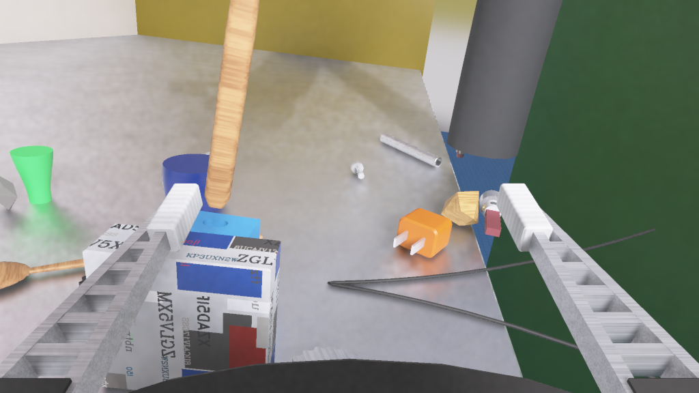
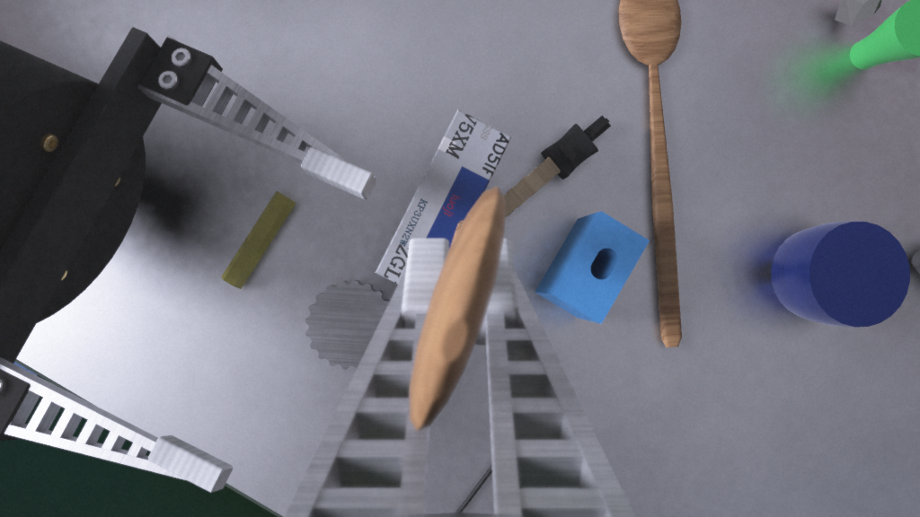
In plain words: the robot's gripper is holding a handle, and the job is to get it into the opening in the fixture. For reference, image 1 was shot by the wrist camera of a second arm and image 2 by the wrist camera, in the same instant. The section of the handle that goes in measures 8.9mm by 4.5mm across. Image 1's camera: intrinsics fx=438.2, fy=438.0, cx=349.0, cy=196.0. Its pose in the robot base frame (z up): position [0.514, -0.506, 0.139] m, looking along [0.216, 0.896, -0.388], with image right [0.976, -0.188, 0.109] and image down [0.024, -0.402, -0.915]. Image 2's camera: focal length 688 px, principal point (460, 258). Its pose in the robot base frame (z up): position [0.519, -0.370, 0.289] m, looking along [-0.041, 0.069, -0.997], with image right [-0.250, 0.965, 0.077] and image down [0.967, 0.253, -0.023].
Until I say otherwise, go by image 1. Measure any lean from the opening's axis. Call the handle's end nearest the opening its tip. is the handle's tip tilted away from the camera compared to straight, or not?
yes
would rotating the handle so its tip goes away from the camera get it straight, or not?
no
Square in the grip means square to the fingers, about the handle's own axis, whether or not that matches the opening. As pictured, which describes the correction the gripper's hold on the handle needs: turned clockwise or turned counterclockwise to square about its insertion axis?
It needs to be turned counterclockwise.
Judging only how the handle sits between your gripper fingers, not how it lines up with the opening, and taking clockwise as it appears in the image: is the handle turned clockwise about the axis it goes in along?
Yes
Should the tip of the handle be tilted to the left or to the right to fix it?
The tip should be tilted to the right.
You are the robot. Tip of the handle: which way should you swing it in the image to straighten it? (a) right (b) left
a
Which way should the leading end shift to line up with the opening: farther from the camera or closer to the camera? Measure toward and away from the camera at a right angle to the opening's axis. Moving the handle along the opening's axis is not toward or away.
farther
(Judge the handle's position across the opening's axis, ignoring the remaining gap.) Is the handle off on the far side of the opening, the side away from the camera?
No
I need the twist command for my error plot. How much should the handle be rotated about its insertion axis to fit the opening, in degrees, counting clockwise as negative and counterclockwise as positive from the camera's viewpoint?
-12.3°
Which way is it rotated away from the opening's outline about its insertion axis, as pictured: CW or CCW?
CCW
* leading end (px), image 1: (215, 206)
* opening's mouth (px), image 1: (215, 222)
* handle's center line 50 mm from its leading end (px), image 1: (235, 68)
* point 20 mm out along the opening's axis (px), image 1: (214, 186)
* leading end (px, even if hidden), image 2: (462, 232)
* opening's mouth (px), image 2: (604, 263)
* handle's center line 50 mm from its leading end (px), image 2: (461, 243)
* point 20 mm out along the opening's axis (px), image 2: (620, 262)
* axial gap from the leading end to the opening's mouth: 36.2 mm
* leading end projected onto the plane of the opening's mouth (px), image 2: (454, 238)
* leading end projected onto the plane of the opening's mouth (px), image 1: (216, 289)
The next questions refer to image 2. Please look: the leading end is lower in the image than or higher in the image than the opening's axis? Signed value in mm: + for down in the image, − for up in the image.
-9.3
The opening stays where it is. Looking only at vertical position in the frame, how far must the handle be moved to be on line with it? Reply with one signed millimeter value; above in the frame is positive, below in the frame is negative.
-9.3 mm
